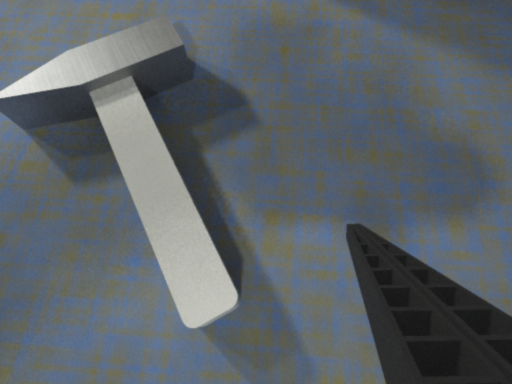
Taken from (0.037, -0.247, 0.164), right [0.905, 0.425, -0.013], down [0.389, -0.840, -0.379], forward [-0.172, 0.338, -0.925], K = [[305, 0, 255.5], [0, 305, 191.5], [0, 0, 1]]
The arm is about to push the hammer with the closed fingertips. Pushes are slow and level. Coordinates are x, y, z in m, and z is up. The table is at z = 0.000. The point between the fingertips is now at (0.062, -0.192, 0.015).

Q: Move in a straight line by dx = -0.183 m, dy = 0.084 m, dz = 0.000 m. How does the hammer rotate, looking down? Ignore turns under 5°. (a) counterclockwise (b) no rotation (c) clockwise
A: a

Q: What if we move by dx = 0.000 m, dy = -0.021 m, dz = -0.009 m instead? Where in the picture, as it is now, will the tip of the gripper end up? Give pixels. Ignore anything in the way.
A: (334, 272)
